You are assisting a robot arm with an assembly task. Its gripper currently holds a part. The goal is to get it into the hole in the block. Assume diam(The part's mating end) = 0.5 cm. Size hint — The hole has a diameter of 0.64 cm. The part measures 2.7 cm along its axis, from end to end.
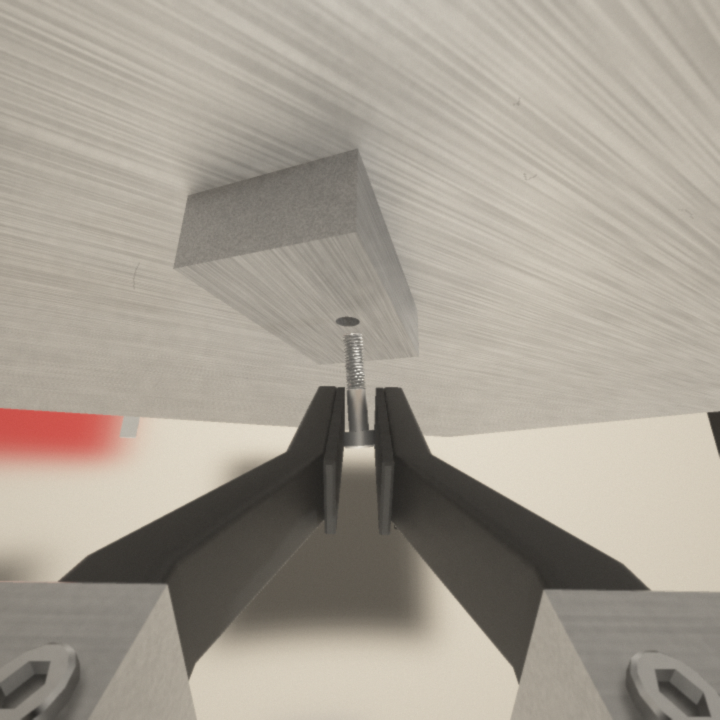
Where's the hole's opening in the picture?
(347, 321)
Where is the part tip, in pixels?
(352, 335)
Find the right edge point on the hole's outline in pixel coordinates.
(359, 322)
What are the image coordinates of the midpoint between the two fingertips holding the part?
(359, 413)
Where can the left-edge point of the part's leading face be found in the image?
(342, 335)
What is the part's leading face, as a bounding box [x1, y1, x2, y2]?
[342, 332, 362, 337]
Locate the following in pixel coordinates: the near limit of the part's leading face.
(352, 332)
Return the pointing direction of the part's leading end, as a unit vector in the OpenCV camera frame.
[-0.07, -0.98, 0.18]
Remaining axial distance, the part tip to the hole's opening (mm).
5 mm
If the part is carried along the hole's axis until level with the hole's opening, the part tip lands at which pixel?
(352, 316)
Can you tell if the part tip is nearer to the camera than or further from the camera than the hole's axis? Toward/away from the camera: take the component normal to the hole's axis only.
nearer
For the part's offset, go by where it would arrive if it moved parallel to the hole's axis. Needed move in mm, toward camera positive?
-3 mm
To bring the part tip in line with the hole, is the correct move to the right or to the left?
left
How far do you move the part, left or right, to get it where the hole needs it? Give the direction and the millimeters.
1 mm left
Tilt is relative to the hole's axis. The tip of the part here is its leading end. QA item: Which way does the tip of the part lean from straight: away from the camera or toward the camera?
The tip leans 6° toward the camera.
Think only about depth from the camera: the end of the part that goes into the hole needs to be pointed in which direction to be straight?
Away from the camera
